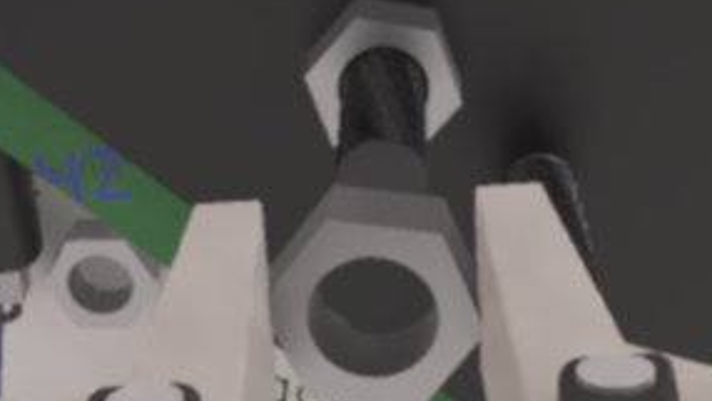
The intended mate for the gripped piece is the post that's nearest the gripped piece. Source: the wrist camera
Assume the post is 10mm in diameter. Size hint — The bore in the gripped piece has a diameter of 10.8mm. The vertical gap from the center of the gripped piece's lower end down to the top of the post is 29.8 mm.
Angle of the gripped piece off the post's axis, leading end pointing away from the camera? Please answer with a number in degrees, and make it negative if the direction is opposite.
4
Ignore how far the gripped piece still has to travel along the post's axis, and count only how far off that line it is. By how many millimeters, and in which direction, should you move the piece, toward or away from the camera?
4 mm away from the camera
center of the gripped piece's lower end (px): (378,277)
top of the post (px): (380,184)
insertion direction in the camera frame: [0.02, -0.48, 0.88]
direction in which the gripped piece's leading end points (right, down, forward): [0.06, -0.42, 0.91]
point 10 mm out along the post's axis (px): (379,225)
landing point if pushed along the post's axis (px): (382,144)
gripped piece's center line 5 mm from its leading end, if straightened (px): (377,304)
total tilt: 4°
